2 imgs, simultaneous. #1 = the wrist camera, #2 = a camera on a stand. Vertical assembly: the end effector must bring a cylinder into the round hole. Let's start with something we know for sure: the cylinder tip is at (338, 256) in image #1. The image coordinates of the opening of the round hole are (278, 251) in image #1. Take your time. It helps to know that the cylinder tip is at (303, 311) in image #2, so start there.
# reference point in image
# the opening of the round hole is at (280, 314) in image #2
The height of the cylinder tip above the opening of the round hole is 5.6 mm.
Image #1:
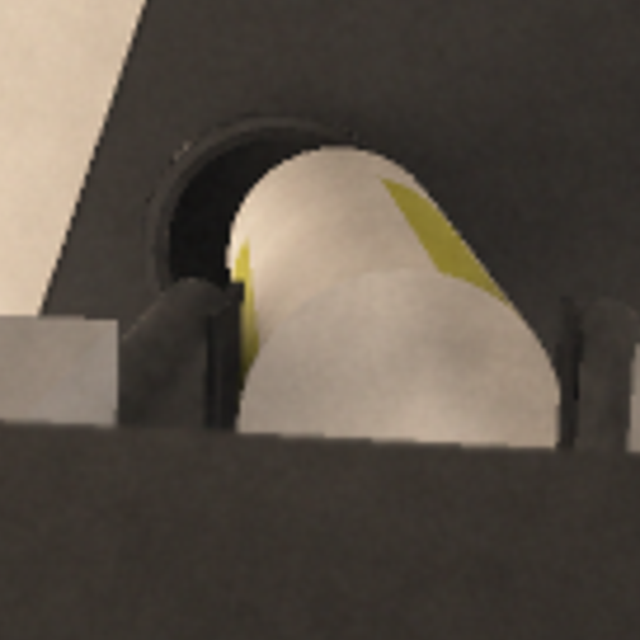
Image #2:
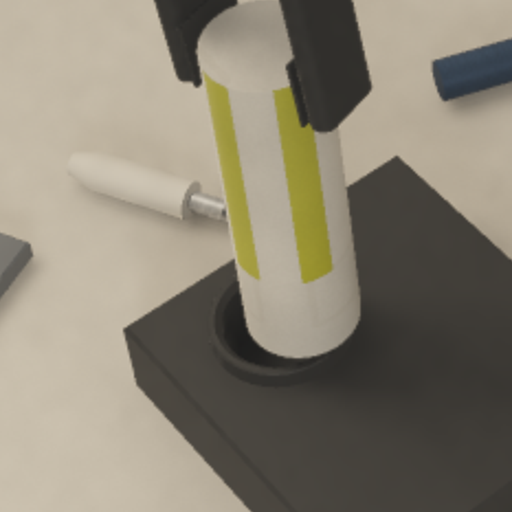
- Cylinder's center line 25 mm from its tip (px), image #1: (351, 292)
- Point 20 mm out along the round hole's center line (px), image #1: (284, 278)
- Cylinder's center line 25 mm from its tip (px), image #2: (292, 242)
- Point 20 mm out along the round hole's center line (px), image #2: (271, 260)
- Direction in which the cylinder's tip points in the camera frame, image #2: [0.00, 0.72, 0.70]
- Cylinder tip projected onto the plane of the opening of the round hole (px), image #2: (305, 325)
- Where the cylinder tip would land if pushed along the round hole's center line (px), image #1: (335, 249)
